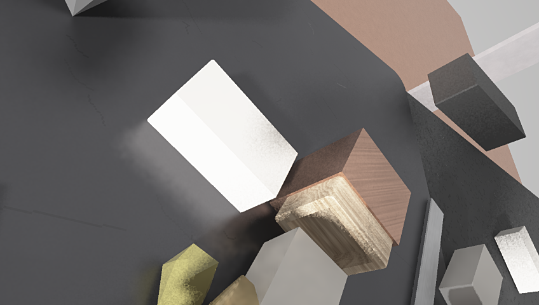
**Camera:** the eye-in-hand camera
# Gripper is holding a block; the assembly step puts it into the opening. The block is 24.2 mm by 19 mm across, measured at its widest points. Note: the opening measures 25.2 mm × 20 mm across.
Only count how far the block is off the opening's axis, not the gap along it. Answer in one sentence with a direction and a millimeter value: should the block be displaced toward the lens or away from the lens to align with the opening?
It should be displaced 5.5 mm toward the lens.
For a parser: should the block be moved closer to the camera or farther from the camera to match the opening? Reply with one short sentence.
It should be moved closer to the camera.
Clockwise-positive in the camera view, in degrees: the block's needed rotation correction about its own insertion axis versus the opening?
5°
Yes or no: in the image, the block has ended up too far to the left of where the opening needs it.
Yes
